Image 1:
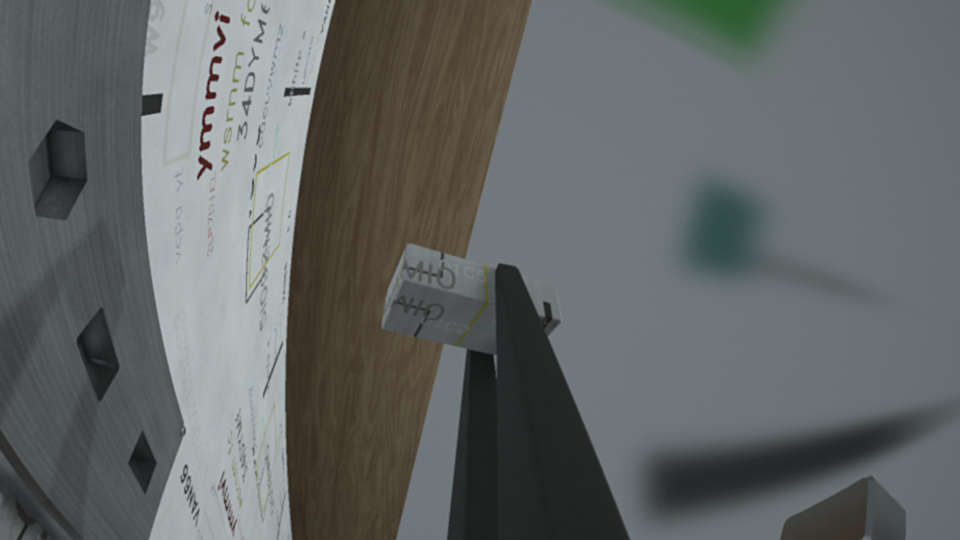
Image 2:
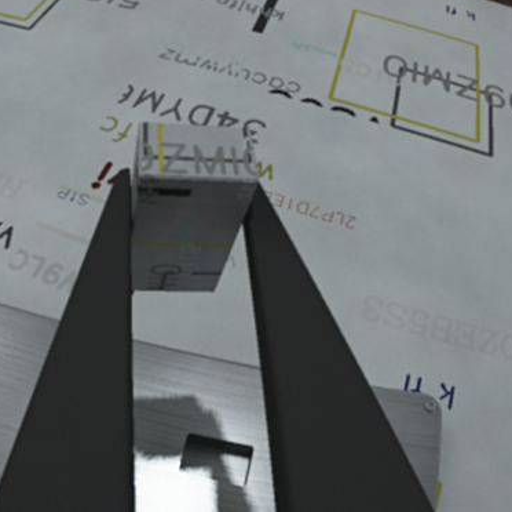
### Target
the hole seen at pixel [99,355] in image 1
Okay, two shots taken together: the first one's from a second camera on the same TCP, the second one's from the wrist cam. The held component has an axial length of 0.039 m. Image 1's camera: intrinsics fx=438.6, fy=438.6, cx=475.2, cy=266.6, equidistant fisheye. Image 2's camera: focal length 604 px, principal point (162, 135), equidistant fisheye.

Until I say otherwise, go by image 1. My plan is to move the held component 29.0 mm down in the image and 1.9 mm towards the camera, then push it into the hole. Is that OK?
Not yet. Swing the held component's back end 5° up in the image and 4° towards the camera, pivoting on its tip. Twist it 17° clockwise, as seen from its back end. Then make that move, and push it straight in.
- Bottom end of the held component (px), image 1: (393, 287)
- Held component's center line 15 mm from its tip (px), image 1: (453, 302)
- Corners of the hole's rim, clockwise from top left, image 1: (102, 305), (120, 367), (99, 403), (75, 340)
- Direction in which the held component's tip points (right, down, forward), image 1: [-0.92, -0.26, -0.29]
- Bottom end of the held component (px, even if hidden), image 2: (168, 268)
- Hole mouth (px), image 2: (216, 459)
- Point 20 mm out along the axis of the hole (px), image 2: (222, 442)
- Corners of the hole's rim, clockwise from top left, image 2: (187, 432), (254, 446), (246, 486), (177, 472)
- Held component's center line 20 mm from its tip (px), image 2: (181, 216)
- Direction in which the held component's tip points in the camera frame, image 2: [-0.11, 0.67, 0.74]
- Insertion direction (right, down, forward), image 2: [0.00, 0.70, 0.72]
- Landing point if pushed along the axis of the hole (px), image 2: (166, 384)
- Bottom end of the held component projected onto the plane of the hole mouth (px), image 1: (123, 240)
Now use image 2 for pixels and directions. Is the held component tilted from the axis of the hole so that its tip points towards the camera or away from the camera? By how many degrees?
1° away
